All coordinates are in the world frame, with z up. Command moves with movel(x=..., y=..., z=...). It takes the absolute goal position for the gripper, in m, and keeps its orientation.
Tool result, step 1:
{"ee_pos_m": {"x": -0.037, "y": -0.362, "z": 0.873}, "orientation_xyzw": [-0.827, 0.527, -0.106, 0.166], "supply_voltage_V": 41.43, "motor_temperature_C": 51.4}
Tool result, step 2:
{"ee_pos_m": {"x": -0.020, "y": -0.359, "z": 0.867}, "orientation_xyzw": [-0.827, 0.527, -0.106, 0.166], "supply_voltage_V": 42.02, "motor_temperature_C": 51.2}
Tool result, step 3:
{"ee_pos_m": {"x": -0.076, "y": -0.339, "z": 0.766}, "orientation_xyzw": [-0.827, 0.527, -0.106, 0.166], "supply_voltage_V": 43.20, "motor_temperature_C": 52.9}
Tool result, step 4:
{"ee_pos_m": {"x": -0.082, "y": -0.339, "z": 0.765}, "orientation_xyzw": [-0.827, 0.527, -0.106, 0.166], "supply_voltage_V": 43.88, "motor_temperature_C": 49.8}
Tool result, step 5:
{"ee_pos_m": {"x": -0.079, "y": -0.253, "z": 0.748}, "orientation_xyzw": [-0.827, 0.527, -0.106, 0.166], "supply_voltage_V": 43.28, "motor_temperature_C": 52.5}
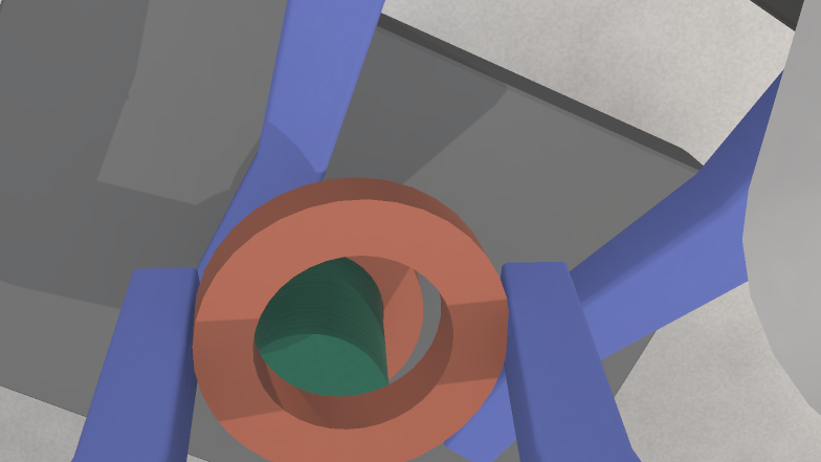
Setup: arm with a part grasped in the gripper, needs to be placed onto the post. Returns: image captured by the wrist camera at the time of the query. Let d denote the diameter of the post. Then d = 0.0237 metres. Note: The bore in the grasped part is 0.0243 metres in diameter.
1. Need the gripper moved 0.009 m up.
movel(x=-0.079, y=-0.253, z=0.757)

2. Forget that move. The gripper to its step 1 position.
movel(x=-0.037, y=-0.362, z=0.873)

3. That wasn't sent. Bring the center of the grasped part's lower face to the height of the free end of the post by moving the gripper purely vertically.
movel(x=-0.079, y=-0.253, z=0.734)
